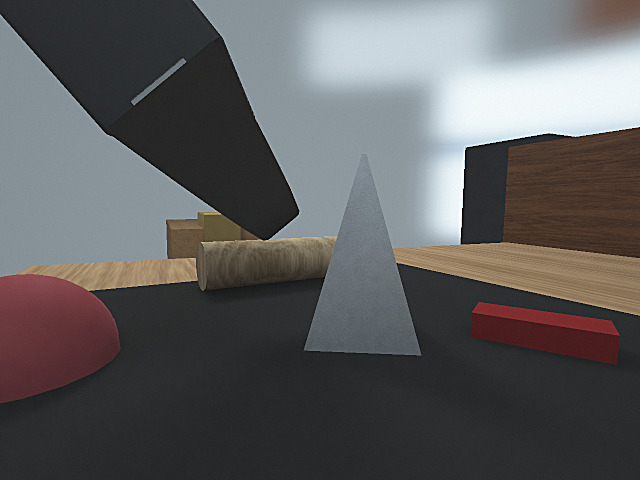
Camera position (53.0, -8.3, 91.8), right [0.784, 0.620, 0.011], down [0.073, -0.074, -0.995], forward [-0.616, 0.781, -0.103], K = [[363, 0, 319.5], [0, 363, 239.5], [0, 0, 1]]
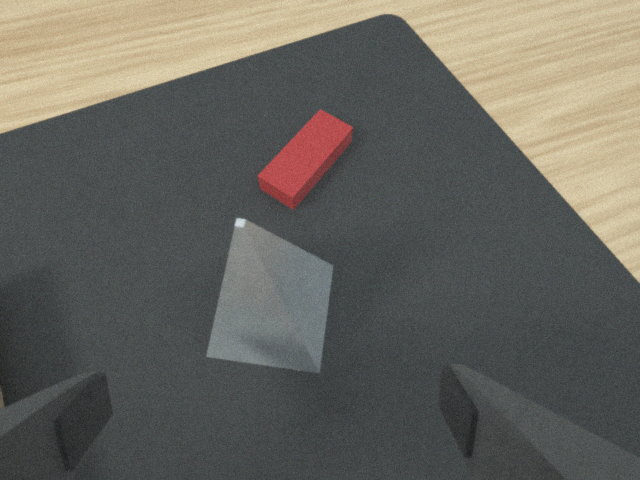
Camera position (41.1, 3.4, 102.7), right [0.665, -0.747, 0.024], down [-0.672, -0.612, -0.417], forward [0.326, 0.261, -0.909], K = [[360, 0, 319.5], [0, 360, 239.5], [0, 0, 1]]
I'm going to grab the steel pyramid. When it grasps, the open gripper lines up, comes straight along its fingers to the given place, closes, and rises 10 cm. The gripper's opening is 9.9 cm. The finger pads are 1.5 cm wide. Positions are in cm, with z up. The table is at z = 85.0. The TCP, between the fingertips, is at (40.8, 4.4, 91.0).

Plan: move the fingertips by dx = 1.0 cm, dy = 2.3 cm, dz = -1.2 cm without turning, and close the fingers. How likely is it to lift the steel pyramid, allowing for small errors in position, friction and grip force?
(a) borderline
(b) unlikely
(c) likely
b
